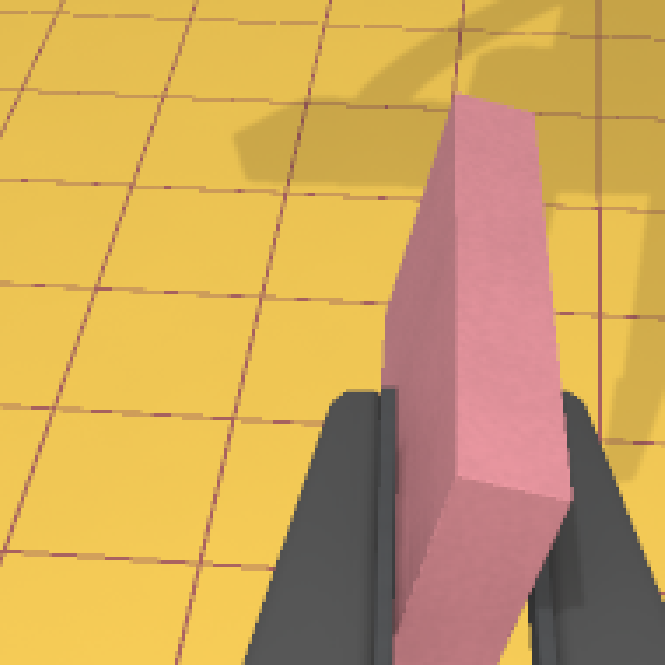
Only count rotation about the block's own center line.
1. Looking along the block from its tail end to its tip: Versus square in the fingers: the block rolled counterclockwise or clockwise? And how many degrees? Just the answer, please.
Clockwise, 15°
